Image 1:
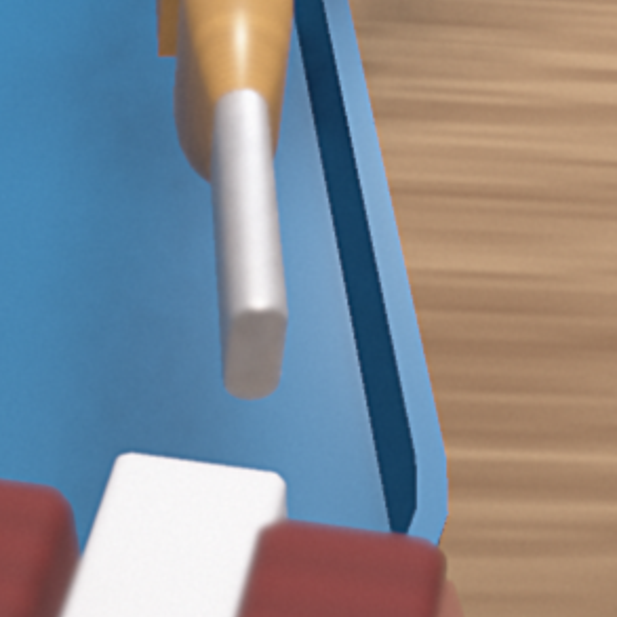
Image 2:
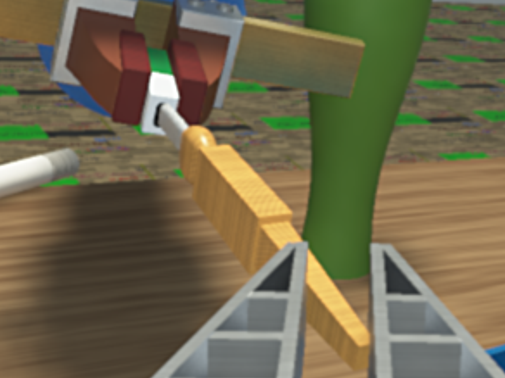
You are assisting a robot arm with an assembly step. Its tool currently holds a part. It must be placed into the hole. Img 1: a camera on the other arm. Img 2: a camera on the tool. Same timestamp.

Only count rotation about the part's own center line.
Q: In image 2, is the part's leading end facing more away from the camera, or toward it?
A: Away
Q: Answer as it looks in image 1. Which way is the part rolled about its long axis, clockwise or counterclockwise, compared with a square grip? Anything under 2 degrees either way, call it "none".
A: Counterclockwise
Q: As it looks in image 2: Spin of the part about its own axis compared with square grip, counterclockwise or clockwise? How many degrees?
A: Clockwise, 9 degrees
